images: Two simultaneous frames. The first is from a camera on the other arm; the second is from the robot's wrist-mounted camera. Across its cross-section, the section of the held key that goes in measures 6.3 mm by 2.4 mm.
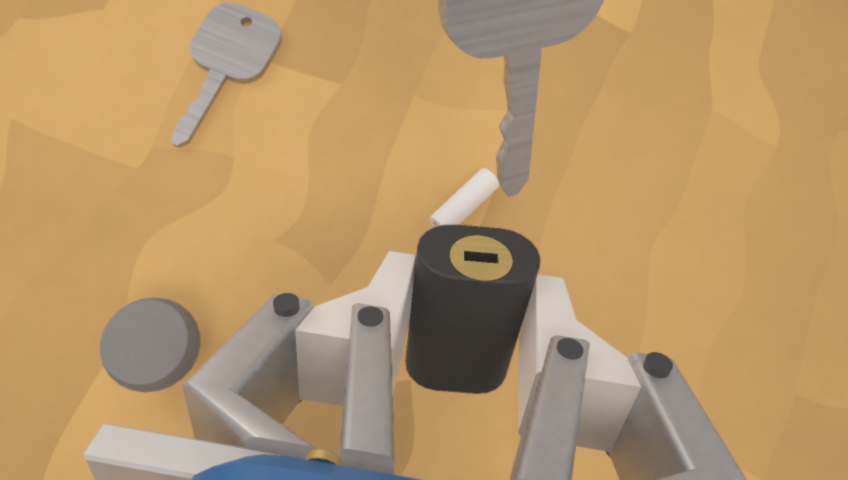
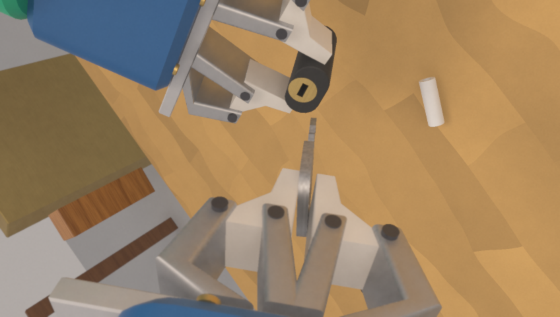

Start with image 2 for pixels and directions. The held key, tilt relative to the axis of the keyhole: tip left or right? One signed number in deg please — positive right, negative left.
-2
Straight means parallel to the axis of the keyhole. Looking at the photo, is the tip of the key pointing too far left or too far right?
It's pointing too far left.
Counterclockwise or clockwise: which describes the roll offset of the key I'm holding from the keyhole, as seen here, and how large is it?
Counterclockwise, 23°.
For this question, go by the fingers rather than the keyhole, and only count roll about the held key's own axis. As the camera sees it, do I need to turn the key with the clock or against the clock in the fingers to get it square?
with
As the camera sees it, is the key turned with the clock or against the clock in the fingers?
against
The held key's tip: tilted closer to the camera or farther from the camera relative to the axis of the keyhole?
farther
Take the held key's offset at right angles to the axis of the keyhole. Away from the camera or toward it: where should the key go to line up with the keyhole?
Toward it
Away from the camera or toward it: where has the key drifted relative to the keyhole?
Away from it
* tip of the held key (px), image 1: (509, 192)
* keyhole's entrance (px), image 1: (481, 257)
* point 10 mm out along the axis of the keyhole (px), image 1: (489, 219)
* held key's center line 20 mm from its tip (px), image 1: (517, 101)
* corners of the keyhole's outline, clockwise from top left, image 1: (463, 250), (497, 253), (498, 263), (464, 260)
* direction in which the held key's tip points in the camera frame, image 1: [0.04, 0.73, 0.68]
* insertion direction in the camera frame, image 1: [-0.08, 0.72, 0.69]
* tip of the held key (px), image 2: (313, 119)
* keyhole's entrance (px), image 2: (302, 90)
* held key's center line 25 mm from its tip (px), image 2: (309, 155)
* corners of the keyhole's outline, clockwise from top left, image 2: (302, 82), (308, 85), (302, 97), (296, 94)
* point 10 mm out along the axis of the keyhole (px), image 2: (299, 103)
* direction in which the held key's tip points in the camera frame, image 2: [0.13, -0.60, 0.79]
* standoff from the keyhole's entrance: 9.9 mm
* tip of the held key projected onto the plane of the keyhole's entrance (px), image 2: (316, 105)
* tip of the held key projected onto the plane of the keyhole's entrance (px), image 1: (501, 229)
